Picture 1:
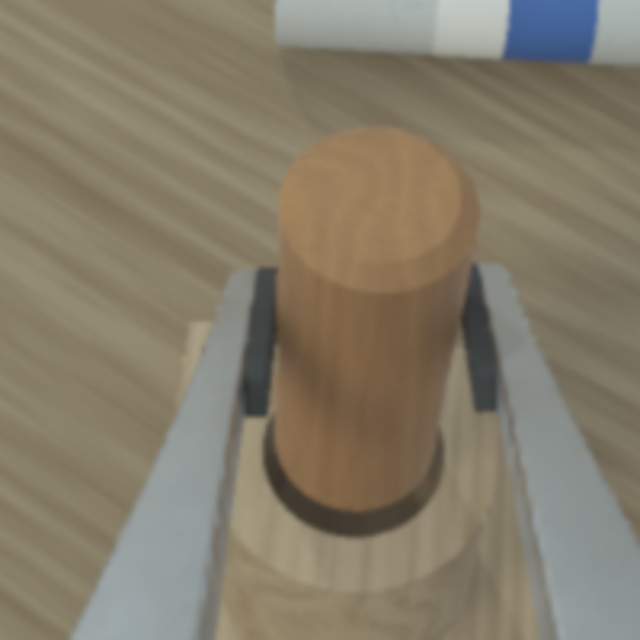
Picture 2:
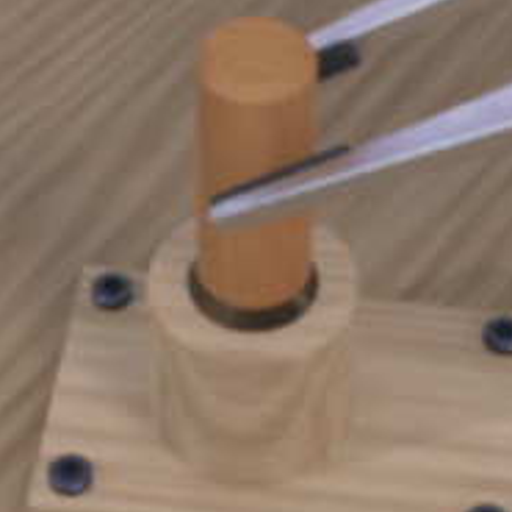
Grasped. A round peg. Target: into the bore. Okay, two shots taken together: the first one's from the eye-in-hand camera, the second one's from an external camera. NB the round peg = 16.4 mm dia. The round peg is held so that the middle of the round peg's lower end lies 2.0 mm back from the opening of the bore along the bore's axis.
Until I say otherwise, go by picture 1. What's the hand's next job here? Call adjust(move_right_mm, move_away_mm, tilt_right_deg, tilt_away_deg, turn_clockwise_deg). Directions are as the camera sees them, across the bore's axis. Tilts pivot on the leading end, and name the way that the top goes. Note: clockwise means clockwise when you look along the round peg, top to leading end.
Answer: adjust(0.0, 0.1, 0, 0, 0)
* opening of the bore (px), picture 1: [353, 450]
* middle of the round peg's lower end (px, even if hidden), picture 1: [354, 442]
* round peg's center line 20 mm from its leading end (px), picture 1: [364, 344]
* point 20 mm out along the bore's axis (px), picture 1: [363, 353]
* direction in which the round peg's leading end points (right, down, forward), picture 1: [-0.05, 0.61, 0.79]
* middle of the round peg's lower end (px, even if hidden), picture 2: [253, 272]
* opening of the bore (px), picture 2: [252, 281]
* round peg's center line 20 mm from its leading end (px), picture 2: [254, 175]
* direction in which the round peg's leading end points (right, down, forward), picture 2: [0.01, 0.76, 0.65]
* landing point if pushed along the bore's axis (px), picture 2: [253, 281]
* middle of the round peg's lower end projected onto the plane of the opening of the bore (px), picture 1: [353, 451]
